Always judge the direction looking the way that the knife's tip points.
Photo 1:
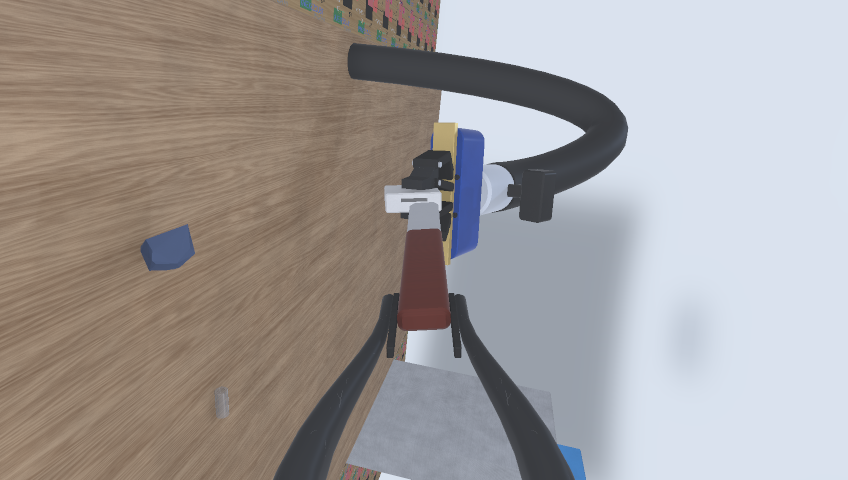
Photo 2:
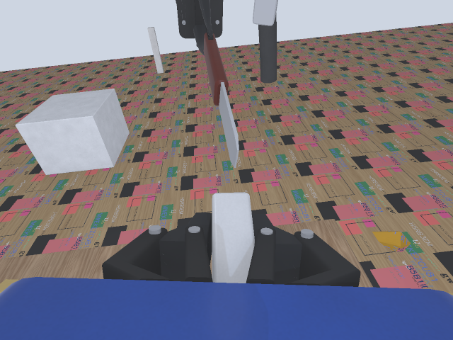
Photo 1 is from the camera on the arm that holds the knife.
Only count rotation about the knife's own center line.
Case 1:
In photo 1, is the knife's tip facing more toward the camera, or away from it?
Away
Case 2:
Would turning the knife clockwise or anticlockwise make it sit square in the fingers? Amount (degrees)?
3° clockwise
